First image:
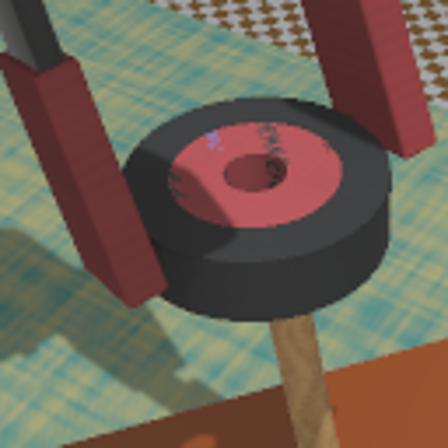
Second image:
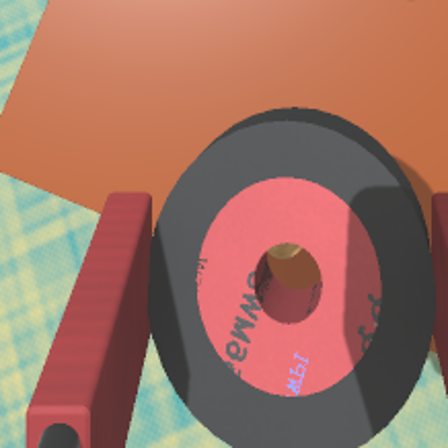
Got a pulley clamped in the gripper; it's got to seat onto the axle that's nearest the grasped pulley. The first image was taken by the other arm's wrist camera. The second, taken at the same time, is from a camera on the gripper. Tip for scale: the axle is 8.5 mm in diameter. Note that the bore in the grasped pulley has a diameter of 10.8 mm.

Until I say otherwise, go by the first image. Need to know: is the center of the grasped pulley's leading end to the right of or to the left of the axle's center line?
Left
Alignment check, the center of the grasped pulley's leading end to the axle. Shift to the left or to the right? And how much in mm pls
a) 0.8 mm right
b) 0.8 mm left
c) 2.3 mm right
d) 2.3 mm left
c
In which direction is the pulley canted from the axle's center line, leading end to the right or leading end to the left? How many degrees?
Left, 6°
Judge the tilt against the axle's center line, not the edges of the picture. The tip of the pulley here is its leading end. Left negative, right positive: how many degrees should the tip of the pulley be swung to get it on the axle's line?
6°
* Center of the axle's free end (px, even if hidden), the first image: (279, 265)
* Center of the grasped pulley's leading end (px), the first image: (259, 234)
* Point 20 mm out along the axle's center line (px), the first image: (262, 182)
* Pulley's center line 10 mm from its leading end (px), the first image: (256, 189)
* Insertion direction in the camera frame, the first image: [0.05, 0.66, 0.75]
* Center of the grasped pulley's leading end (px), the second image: (297, 252)
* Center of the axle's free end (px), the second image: (282, 234)
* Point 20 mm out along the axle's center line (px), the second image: (281, 277)
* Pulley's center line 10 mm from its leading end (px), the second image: (290, 274)
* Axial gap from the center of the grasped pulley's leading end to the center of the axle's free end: 9.6 mm
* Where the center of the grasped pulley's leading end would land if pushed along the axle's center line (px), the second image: (297, 233)
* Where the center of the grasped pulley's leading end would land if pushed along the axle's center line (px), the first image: (267, 273)
